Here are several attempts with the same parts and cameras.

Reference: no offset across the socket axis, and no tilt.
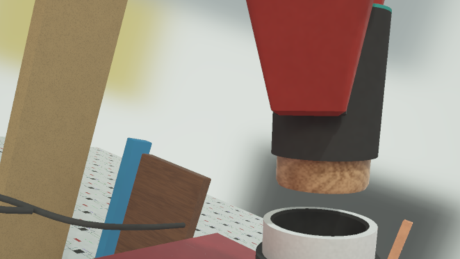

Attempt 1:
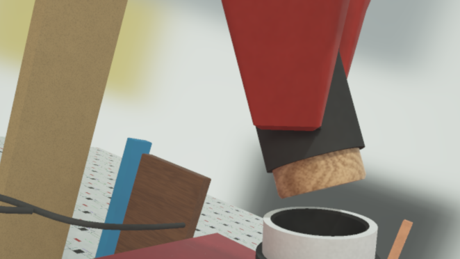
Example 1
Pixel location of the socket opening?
(318, 220)
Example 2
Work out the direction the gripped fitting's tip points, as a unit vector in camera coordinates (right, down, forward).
[0.23, 0.97, -0.08]

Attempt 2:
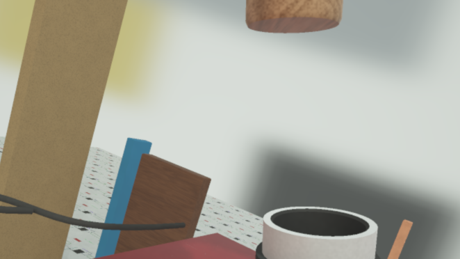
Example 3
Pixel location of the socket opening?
(318, 220)
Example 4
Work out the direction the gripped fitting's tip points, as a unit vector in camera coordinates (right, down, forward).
[-0.01, 0.98, 0.21]

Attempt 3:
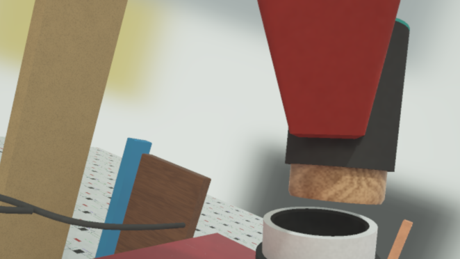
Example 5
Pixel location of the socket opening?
(318, 220)
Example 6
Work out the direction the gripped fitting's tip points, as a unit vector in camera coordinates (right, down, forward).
[-0.08, 1.00, 0.06]

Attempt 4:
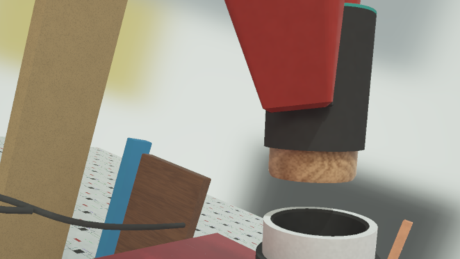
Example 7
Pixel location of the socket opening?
(318, 220)
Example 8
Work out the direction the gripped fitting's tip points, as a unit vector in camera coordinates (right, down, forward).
[-0.02, 0.98, 0.18]

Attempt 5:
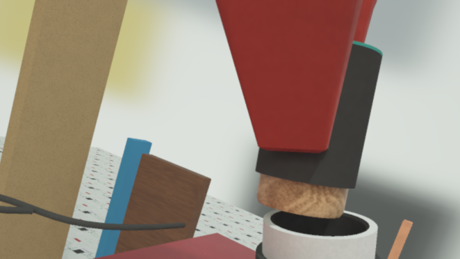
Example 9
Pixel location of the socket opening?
(318, 220)
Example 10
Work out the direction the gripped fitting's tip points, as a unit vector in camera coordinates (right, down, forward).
[-0.15, 0.98, 0.14]

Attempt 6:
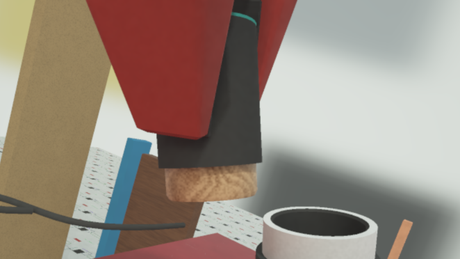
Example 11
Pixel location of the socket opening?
(318, 220)
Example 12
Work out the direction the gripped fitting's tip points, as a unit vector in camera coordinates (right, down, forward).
[0.06, 0.99, 0.09]

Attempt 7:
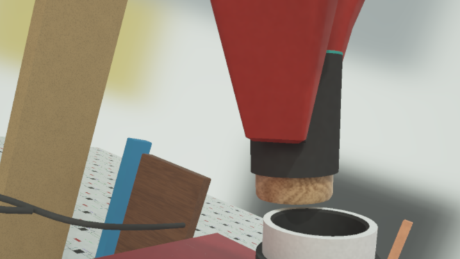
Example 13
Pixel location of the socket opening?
(318, 220)
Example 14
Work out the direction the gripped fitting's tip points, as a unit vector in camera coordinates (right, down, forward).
[0.03, 0.98, 0.20]
